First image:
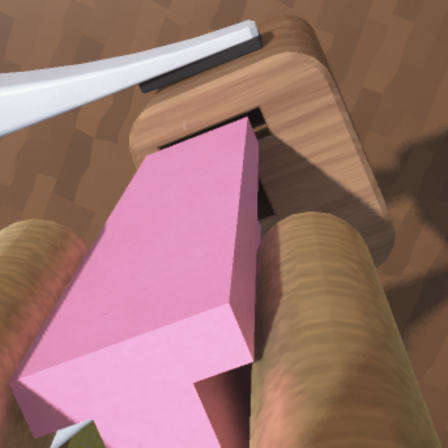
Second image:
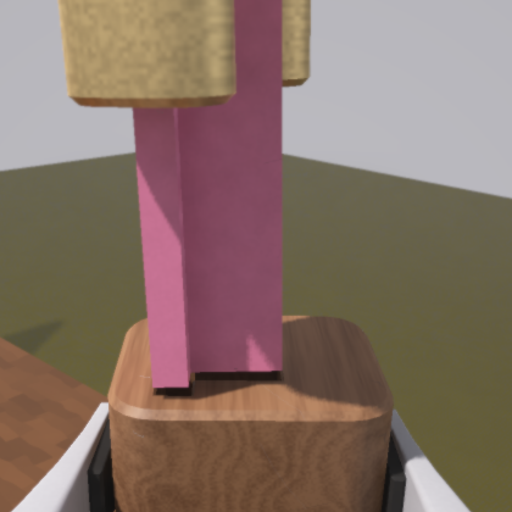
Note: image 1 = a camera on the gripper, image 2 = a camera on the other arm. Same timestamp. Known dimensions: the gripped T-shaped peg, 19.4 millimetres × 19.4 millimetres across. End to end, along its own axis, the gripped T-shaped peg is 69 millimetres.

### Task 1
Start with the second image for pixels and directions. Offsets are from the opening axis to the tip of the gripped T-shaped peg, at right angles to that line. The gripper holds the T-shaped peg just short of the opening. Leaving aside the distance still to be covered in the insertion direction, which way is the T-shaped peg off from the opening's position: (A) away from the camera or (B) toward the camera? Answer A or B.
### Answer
B
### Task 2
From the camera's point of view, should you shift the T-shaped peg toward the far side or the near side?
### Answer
The far side
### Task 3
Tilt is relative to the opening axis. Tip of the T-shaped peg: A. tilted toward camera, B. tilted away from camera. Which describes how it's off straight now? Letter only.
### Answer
A
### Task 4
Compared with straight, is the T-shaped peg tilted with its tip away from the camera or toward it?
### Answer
It's tilted with its tip toward the camera.
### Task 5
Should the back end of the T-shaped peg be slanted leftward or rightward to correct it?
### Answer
It should be slanted rightward.
